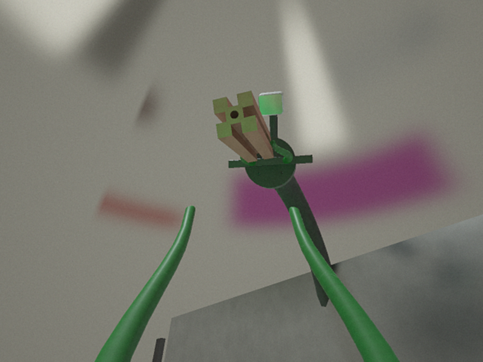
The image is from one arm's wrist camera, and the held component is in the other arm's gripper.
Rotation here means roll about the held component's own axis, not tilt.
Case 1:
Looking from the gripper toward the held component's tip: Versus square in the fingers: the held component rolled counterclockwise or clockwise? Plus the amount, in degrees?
clockwise, 6.9 deg
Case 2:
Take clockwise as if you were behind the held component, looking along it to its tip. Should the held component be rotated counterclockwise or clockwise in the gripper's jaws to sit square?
counterclockwise
